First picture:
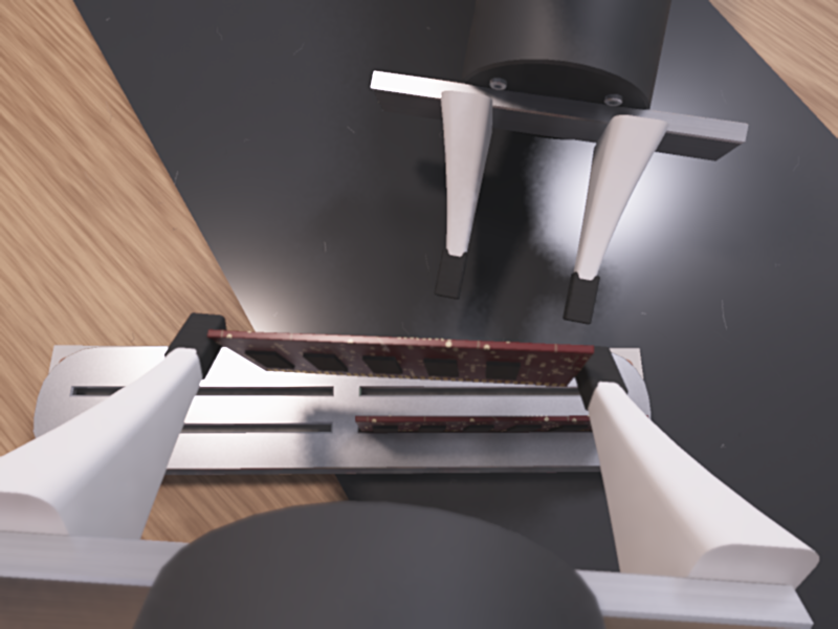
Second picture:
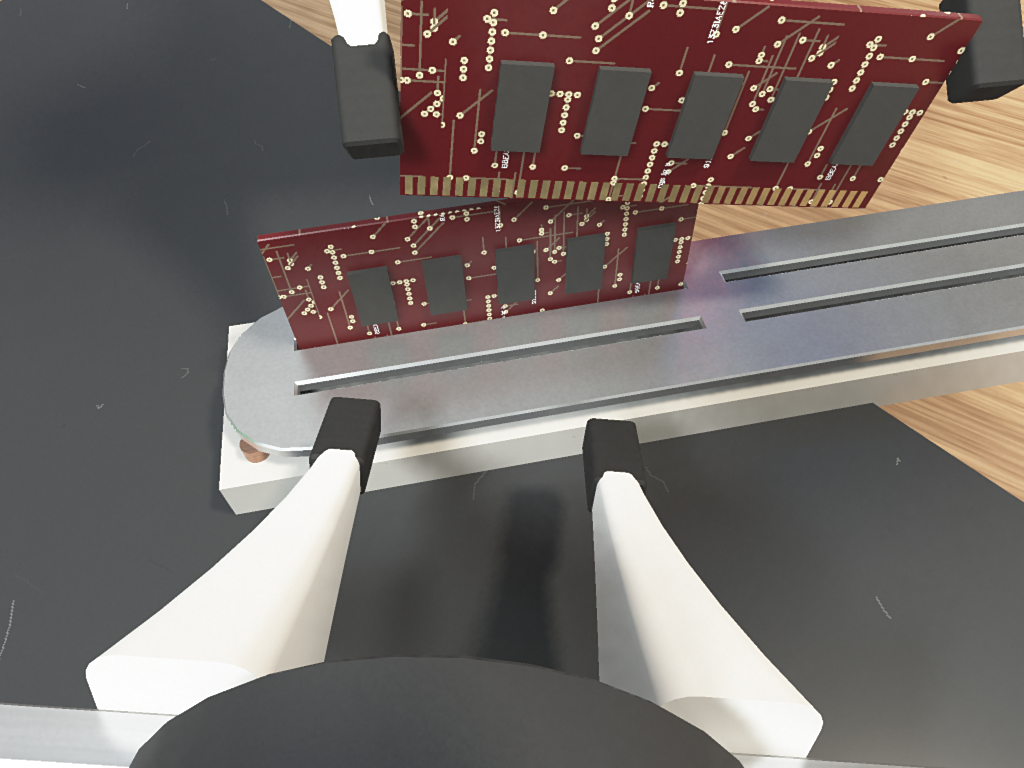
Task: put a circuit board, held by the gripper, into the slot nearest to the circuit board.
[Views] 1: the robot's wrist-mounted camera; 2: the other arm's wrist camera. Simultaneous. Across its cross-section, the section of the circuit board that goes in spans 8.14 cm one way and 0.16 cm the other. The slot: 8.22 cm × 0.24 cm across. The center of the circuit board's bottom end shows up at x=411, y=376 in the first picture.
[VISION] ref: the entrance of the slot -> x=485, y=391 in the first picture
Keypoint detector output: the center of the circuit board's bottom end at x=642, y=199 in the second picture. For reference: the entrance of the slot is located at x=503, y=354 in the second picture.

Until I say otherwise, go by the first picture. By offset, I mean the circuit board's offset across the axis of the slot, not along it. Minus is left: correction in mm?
25.6 mm
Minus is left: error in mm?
-25.6 mm
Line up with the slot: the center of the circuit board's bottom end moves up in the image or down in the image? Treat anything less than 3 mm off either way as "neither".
neither
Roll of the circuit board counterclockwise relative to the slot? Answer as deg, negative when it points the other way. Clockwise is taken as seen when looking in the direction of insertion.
-4
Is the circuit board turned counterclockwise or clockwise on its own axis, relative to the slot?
clockwise
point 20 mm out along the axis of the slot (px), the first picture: x=496, y=381
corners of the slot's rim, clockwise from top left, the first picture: x=363, y=387, x=602, y=387, x=603, y=395, x=363, y=395
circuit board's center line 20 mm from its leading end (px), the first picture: x=401, y=358
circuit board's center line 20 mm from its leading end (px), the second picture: x=677, y=93
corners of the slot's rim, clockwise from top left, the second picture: x=302, y=382, x=694, y=318, x=698, y=327, x=302, y=392
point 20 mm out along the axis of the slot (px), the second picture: x=498, y=283
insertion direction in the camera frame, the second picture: [0.04, 0.61, 0.79]
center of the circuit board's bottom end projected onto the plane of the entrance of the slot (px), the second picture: x=626, y=330
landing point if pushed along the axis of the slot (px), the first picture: x=408, y=394
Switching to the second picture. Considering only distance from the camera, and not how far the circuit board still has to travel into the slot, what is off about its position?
It is too far from the camera
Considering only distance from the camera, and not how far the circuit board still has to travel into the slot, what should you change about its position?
Move it closer to the camera
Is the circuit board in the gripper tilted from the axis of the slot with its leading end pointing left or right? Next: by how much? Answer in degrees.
9° left
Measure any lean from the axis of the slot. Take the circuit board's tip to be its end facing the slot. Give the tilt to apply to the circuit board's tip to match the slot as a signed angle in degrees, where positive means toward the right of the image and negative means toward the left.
+9°
